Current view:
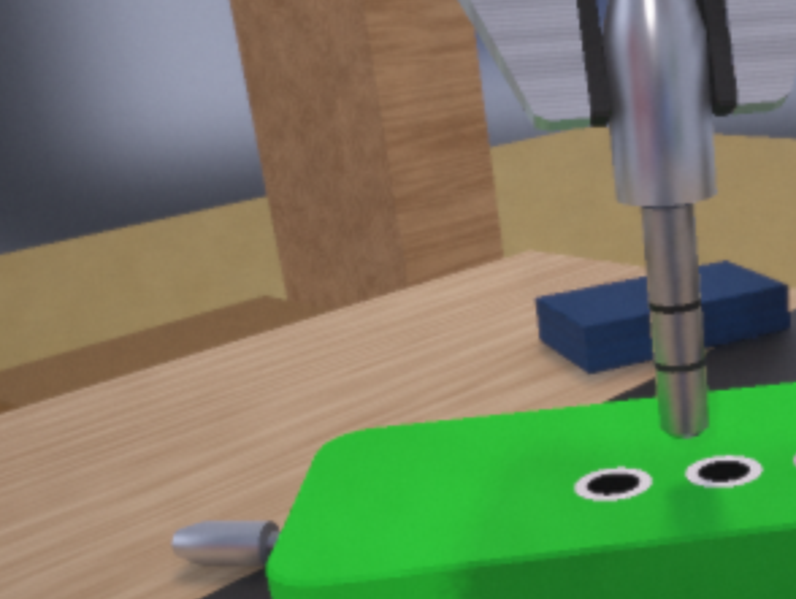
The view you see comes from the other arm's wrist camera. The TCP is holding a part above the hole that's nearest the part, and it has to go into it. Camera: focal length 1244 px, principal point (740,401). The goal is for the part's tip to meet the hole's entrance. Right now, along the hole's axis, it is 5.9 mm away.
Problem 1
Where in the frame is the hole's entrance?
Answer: (723,471)
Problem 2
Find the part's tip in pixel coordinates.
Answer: (685,432)
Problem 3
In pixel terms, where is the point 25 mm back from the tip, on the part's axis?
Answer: (669,237)
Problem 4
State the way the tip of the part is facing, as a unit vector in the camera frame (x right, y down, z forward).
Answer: [0.06, 0.93, 0.35]
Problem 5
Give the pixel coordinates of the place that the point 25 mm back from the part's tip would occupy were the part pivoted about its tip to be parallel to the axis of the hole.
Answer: (669,237)
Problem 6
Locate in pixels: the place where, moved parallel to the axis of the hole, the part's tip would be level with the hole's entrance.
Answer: (688,475)
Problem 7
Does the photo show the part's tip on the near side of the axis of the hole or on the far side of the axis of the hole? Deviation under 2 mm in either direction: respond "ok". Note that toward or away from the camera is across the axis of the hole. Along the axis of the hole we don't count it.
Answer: ok
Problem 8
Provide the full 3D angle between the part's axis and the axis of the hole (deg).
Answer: 0
